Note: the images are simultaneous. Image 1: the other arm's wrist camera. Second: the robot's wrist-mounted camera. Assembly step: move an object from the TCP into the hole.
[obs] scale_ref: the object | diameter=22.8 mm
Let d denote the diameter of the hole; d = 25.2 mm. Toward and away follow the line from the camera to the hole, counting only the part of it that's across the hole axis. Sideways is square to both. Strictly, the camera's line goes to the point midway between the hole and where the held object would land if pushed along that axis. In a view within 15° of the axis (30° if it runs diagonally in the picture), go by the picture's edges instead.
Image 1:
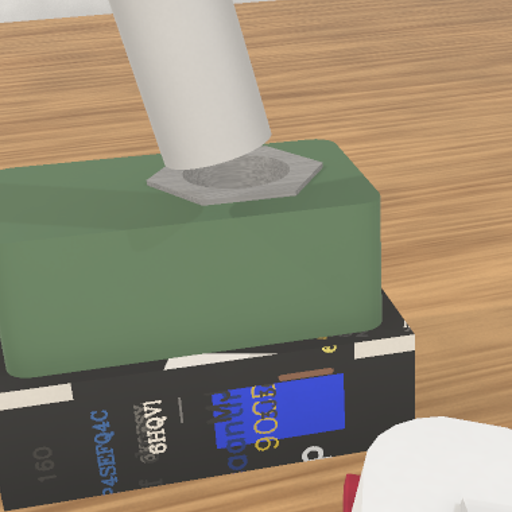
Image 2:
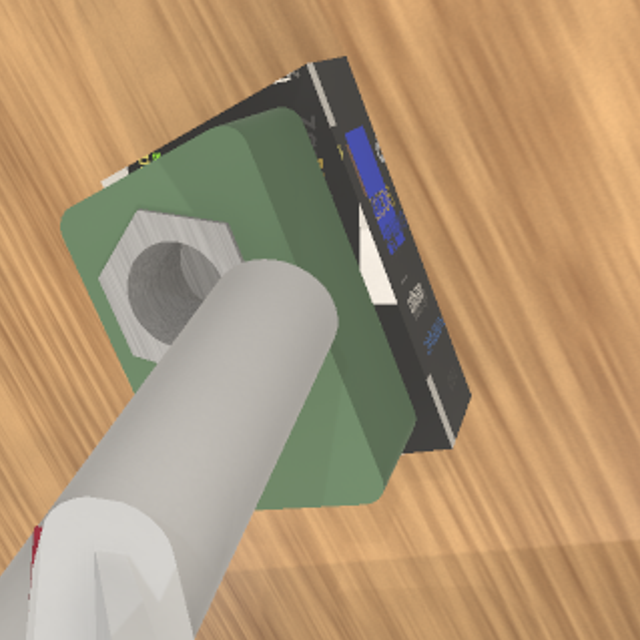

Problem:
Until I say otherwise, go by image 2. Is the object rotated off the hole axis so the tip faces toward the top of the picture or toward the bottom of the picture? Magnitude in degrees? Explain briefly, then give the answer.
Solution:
Tip at (271, 315)
30 mm back along its center line: (208, 420)
If it were straight, that would be at (196, 383)
The difference has a component of 38.7 px toward the bottom of the picture
At about 6.69 px/mm, that's 38.7 / 6.69 = 5.8 mm
Its tail end leans asin(5.8 / 30) = 11° that way, so its tip points toward the top of the picture
Answer: Up, 11°

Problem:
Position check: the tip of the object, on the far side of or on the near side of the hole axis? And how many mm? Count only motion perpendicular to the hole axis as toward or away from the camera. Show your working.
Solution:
Image 2: tip at (271, 315), hole at (174, 296)
Image 1: tip at (218, 147), hole at (236, 171)
Let g be the gap along the axis, d the offset away from image 2's camera, and s the offset downward in image 2
s ≈ 14.8 mm
In image 2 it looks -12.5 mm out along the axis: 0.57 g + 0.82 d - 0.07 s = -12.5
In image 1 it looks 5.0 mm out along the axis: 0.95 g + 0.28 d - 0.13 s = 5.0
Solving: g = 14.3 mm, d = -24.0 mm
Answer: Near side, 24.0 mm
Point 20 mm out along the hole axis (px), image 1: (229, 86)
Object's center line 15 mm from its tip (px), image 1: (195, 77)
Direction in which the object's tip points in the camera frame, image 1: [0.23, 0.86, 0.45]
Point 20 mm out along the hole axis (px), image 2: (127, 328)
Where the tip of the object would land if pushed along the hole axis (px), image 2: (298, 290)
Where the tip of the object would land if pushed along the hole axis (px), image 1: (223, 212)
